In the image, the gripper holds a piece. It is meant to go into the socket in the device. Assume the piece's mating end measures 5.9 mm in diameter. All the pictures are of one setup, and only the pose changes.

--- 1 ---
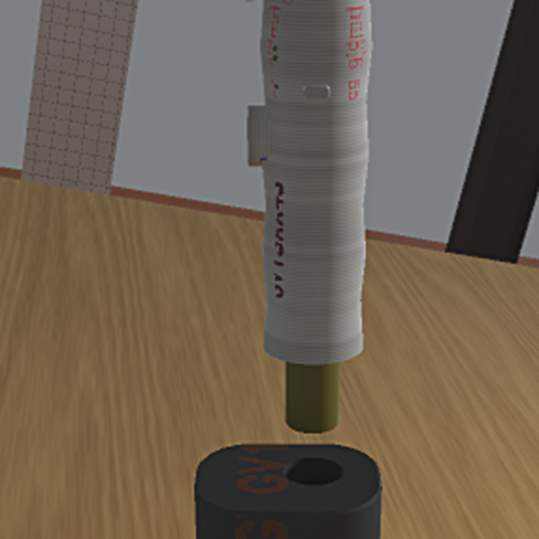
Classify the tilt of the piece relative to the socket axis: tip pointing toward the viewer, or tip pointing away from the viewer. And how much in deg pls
0°
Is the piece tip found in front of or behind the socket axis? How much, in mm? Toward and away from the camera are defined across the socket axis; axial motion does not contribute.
0.3 mm behind
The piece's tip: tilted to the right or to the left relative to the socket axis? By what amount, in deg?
0°
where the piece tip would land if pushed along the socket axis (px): (311, 470)

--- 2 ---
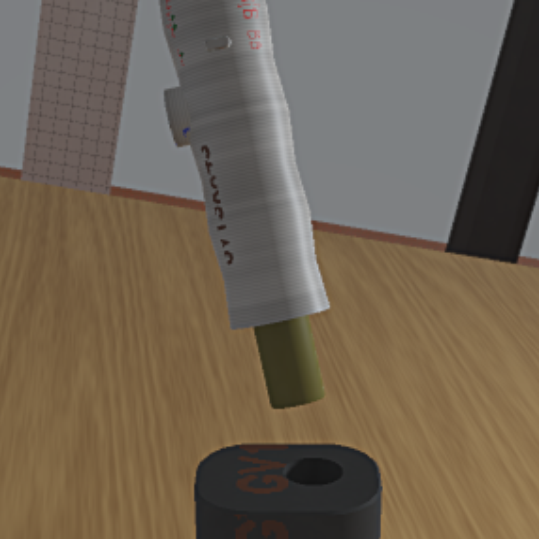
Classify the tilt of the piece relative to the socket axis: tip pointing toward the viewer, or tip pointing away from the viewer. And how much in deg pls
17° toward
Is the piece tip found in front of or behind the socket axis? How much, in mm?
3.2 mm in front
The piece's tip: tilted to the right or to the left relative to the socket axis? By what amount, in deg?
13° right
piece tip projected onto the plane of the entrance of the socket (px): (298, 484)

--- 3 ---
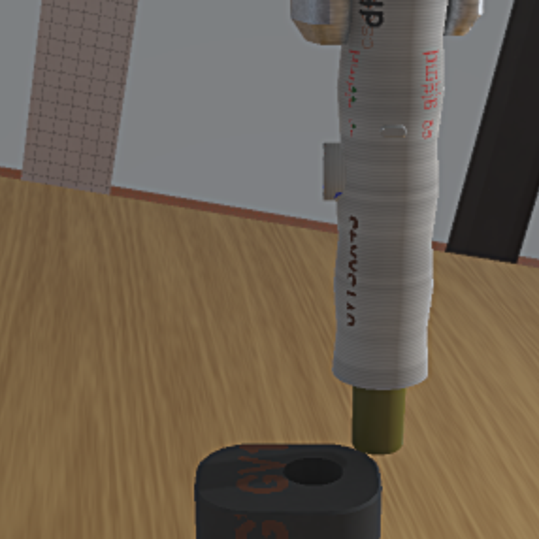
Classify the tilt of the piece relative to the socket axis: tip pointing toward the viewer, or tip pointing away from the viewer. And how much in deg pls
0°
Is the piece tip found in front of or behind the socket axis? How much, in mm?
4.3 mm behind
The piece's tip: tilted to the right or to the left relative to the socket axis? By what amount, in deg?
0°
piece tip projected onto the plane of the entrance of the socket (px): (376, 455)

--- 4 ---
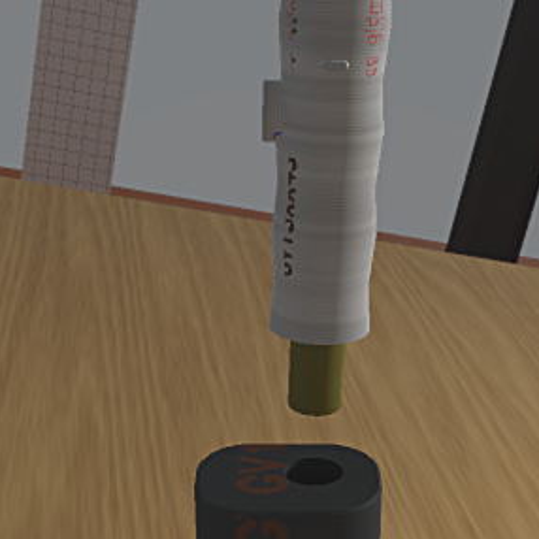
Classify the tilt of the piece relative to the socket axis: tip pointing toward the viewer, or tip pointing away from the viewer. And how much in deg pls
1° toward
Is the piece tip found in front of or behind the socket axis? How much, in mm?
0.0 mm
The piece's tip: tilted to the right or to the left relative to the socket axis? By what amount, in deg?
2° left
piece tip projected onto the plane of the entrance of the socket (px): (313, 471)

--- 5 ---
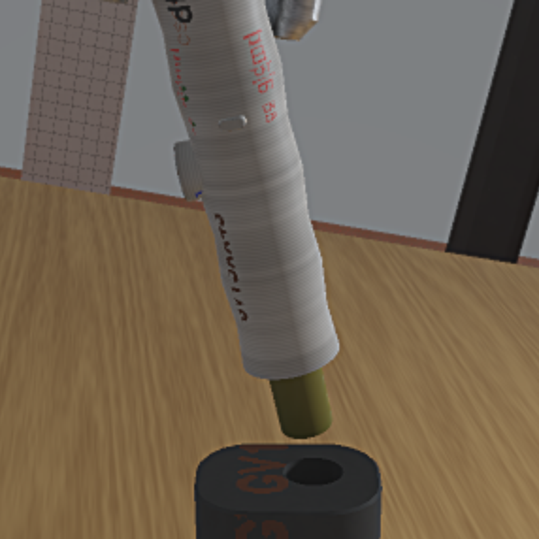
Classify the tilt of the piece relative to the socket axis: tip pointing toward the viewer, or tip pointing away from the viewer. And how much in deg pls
5° away
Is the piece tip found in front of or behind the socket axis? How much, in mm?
2.2 mm behind
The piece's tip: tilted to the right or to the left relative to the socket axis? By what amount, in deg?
12° right
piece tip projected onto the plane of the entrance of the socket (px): (306, 462)

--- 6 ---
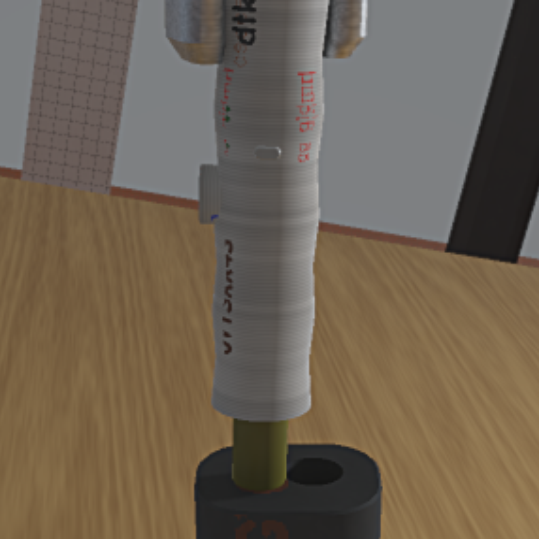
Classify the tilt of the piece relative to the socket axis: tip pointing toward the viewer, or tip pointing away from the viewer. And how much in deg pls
3° toward
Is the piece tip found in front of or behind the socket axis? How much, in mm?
2.6 mm in front
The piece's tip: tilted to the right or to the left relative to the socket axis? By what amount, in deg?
2° left
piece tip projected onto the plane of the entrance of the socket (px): (259, 482)

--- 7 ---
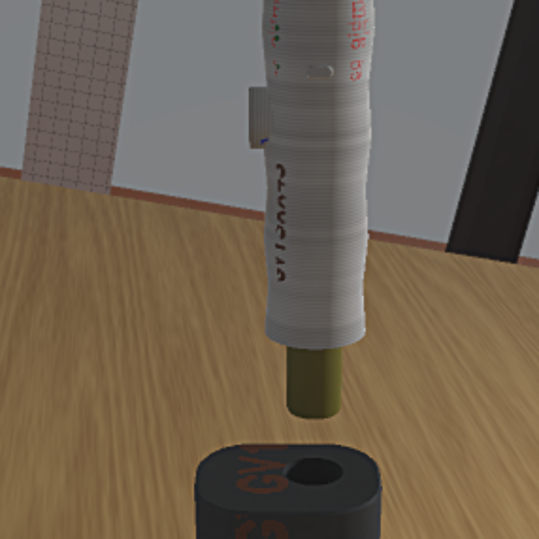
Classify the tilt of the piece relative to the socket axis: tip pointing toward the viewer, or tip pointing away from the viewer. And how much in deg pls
0°
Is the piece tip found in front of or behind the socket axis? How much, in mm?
0.0 mm
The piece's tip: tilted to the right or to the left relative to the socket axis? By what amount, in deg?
0°
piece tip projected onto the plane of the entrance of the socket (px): (313, 471)

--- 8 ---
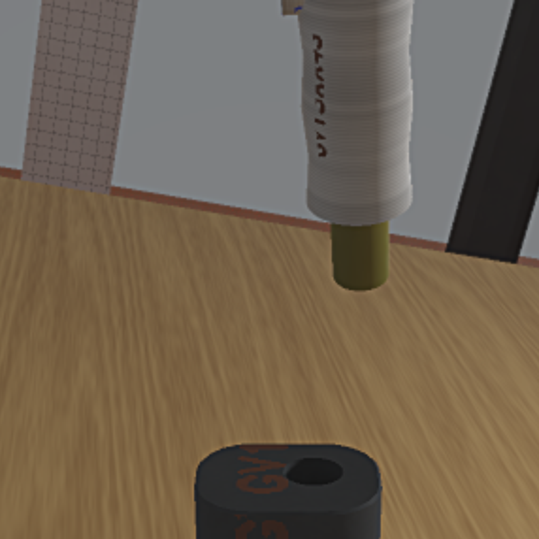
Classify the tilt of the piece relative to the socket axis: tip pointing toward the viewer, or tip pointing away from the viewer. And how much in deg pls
13° away
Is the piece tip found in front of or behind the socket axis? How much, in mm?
2.5 mm behind
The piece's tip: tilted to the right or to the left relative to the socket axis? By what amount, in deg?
3° right
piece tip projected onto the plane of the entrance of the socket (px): (355, 461)
